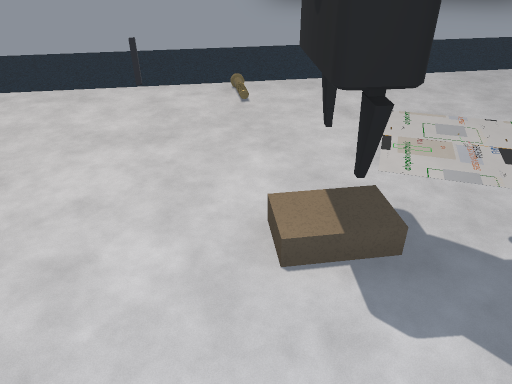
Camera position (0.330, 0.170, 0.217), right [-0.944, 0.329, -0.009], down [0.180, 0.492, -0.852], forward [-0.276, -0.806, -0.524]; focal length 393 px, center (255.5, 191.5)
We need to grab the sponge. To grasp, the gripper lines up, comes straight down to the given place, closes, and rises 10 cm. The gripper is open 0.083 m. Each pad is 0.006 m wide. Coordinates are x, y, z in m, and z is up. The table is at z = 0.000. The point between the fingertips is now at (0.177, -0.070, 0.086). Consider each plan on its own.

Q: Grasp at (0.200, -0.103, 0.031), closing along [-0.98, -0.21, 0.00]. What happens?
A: The fingers miss it, and close on air.

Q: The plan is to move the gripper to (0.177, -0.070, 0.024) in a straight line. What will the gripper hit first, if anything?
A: Nothing

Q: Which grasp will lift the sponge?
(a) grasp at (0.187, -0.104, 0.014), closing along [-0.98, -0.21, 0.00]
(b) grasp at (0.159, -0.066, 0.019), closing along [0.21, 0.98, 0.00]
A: (b)
